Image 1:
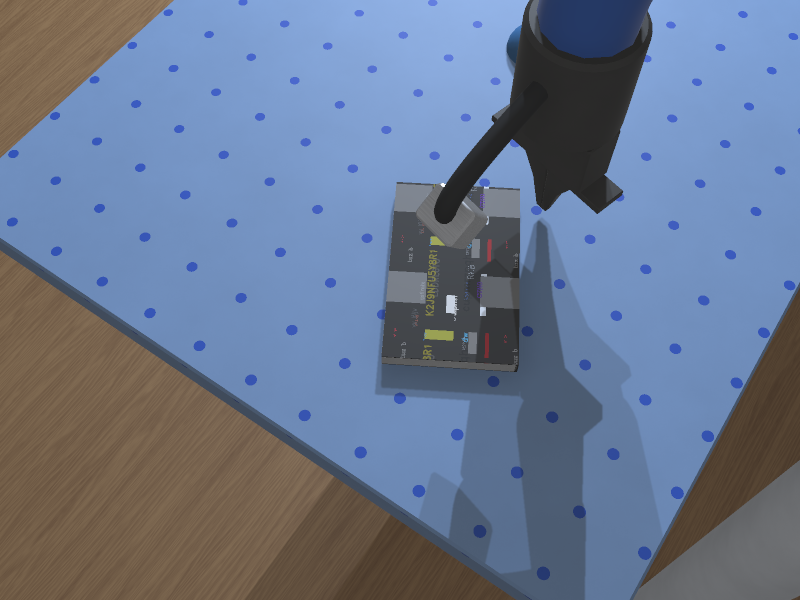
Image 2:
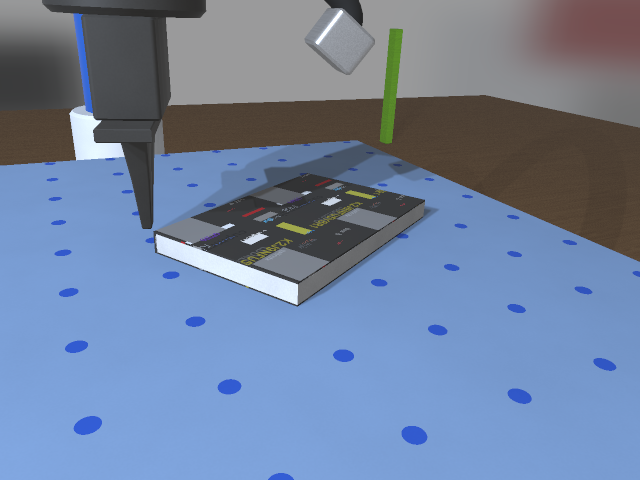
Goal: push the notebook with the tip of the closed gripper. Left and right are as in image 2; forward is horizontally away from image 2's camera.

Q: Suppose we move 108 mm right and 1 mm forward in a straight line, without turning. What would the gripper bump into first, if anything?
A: The notebook
